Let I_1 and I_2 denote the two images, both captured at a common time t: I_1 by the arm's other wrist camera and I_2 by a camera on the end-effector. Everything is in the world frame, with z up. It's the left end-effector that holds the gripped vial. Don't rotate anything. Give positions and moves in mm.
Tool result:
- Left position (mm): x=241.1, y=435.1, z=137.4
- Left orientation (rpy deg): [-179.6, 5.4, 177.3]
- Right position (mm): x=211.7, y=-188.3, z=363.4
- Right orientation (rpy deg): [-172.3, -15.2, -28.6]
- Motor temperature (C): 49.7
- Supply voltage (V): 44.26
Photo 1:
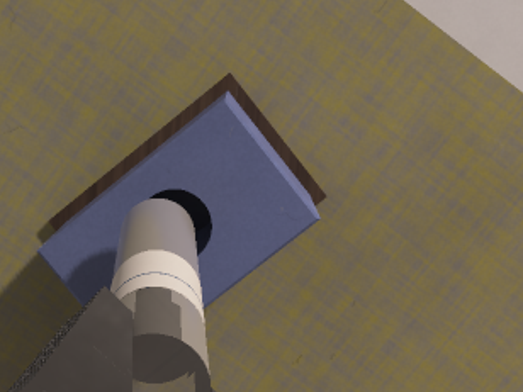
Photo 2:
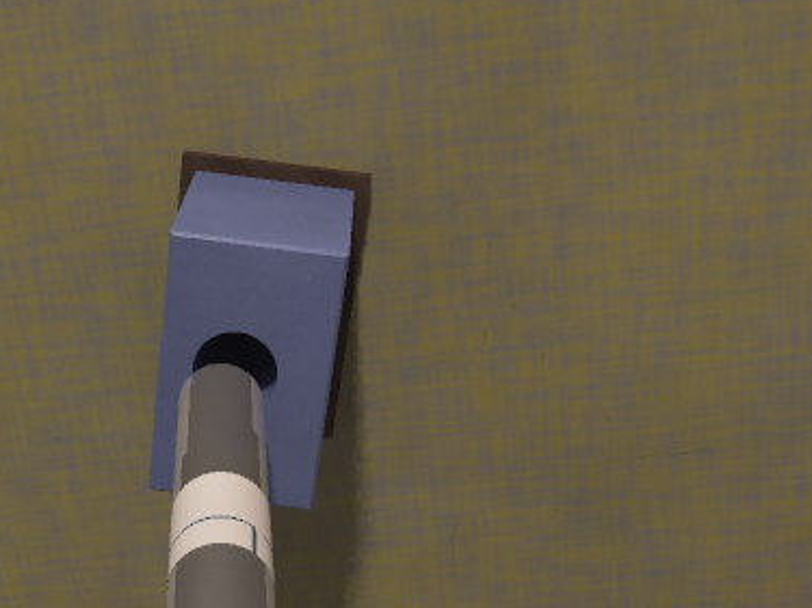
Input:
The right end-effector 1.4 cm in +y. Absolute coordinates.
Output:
x=211.7, y=-174.3, z=363.4
